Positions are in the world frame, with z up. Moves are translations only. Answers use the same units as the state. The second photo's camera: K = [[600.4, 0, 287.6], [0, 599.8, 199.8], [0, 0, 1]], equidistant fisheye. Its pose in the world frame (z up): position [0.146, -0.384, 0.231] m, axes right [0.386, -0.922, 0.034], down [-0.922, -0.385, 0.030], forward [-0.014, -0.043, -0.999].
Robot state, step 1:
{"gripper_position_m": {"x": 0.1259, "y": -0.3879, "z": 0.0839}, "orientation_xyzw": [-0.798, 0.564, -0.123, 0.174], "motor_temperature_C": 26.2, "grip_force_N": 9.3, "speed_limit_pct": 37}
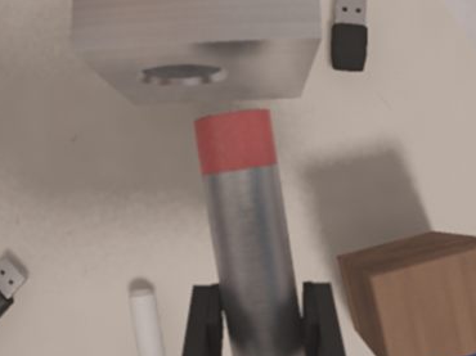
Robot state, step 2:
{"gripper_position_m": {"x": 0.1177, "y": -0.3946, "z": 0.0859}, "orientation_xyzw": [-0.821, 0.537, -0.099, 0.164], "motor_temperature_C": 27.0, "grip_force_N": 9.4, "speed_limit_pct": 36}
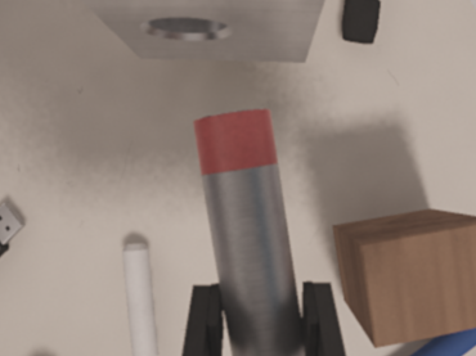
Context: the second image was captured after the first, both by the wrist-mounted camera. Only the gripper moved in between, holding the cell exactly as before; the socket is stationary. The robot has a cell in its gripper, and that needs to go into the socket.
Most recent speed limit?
36%
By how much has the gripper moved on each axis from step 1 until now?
{"x": -0.0082, "y": -0.0067, "z": 0.0020}
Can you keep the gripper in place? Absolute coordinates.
{"x": 0.1177, "y": -0.3946, "z": 0.0859}
